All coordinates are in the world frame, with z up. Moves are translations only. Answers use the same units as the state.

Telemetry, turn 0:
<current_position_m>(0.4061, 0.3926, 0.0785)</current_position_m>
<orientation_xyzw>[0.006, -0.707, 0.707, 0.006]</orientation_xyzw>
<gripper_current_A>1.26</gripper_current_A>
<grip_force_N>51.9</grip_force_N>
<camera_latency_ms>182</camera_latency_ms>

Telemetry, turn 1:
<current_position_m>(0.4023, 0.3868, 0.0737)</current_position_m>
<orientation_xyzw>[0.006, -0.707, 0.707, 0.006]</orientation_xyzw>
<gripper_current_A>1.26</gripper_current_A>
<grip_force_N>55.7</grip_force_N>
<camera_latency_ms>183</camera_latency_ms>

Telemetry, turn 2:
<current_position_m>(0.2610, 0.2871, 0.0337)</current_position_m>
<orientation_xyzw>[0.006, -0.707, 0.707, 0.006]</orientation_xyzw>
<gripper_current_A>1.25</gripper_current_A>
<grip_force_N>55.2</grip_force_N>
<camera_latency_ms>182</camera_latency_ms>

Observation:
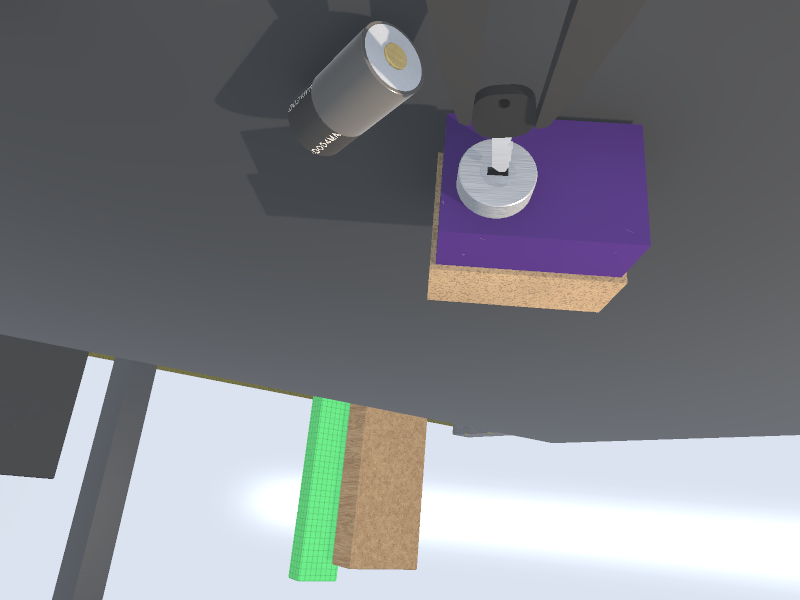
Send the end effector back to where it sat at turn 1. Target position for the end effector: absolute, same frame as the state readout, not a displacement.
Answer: (0.4023, 0.3868, 0.0737)
